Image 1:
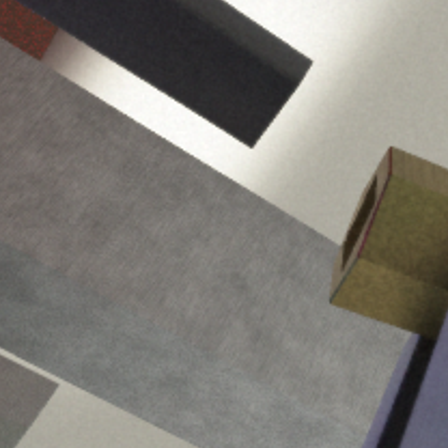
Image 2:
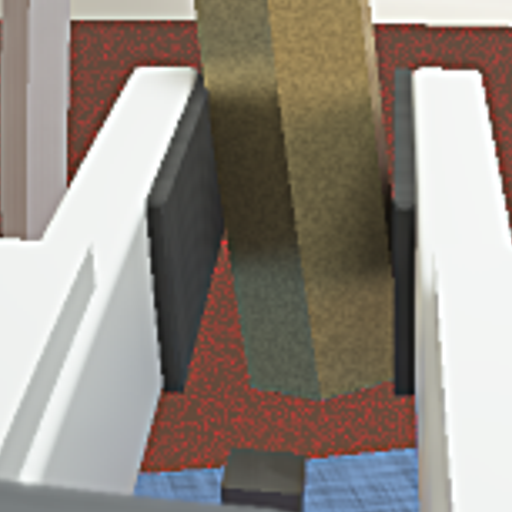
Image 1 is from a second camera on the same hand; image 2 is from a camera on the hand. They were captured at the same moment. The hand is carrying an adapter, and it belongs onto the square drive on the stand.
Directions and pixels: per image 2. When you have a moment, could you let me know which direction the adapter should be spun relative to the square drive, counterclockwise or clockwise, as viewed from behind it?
Counterclockwise
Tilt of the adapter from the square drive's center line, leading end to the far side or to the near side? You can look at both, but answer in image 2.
near side
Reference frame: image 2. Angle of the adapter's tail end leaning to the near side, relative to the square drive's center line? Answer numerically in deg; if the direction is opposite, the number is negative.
-4
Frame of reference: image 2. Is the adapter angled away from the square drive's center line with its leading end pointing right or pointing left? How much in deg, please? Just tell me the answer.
11° right
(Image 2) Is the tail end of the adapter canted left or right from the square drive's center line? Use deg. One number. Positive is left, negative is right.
11
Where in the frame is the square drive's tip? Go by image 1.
(283, 104)
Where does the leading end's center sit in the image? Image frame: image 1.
(359, 222)
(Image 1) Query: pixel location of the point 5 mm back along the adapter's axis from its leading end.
(400, 238)
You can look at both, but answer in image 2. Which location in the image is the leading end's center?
(332, 366)
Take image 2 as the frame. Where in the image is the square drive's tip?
(264, 470)
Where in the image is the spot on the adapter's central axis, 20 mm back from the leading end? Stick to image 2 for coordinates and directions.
(308, 198)
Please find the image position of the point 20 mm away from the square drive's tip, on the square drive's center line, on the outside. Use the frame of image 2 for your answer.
(270, 318)
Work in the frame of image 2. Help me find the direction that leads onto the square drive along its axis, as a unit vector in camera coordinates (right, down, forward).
[-0.10, 0.97, 0.23]
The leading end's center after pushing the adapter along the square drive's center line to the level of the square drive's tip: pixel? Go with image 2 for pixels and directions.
(326, 473)
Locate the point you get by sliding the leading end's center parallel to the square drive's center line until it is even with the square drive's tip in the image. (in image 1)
(247, 152)
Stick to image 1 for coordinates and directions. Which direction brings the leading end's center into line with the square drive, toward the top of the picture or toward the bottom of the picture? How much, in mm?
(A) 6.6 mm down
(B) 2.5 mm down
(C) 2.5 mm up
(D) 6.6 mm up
D
